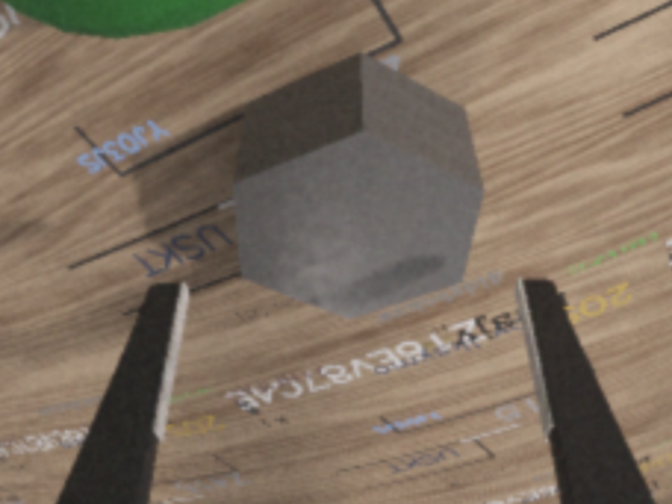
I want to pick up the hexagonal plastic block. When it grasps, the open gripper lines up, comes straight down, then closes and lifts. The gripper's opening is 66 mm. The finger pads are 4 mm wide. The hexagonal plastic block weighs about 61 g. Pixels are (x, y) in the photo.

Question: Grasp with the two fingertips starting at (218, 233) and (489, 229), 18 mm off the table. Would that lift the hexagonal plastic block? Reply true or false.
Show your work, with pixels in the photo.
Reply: Way in: clear.
The fingers overlap it by 11 mm from their tips.
Width at the pads: 51 mm
Once gripped, the pads press on it head-on.
Weight: about 61 g
Center of mass: (355, 193), 10 mm horizontally from the middle of where it's gripped
The pads can hold that.
Answer: true
